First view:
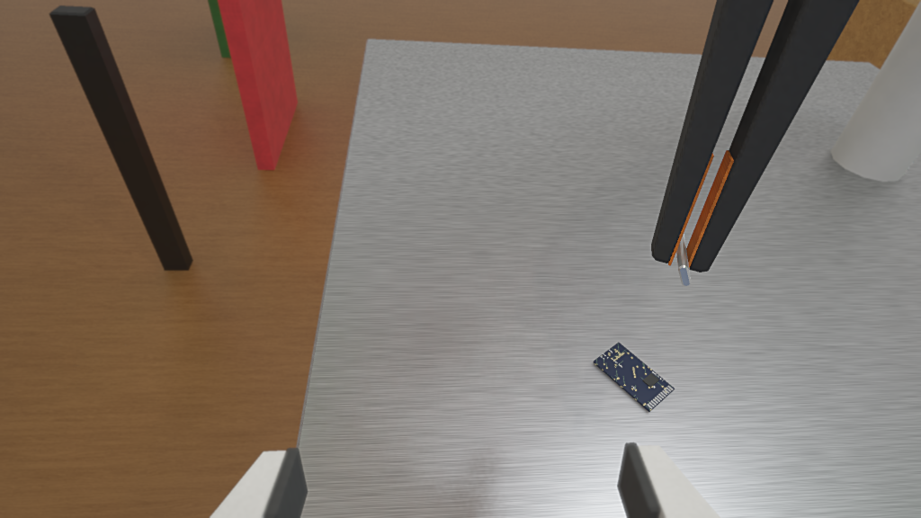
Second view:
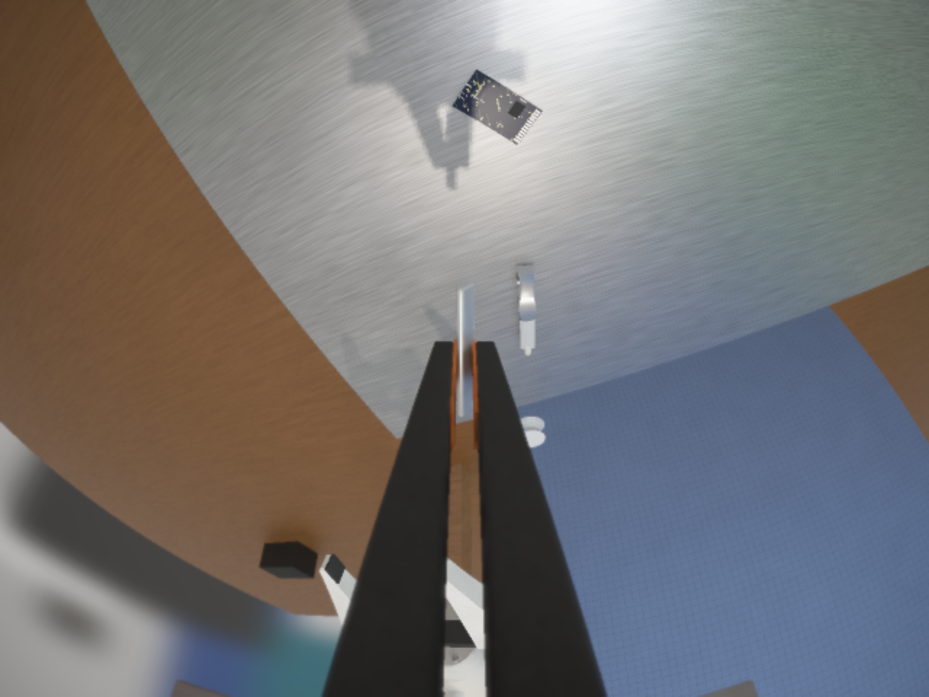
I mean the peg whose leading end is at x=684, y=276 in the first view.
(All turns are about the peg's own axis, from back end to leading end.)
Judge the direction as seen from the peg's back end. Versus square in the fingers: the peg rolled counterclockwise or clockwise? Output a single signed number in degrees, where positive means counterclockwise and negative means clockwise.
-30.0
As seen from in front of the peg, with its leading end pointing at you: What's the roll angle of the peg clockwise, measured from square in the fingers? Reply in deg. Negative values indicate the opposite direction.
-30.0
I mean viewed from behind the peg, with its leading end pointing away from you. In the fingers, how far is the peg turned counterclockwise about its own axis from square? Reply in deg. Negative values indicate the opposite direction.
-30.0
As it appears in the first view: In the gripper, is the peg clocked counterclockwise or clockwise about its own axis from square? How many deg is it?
30.0° counterclockwise
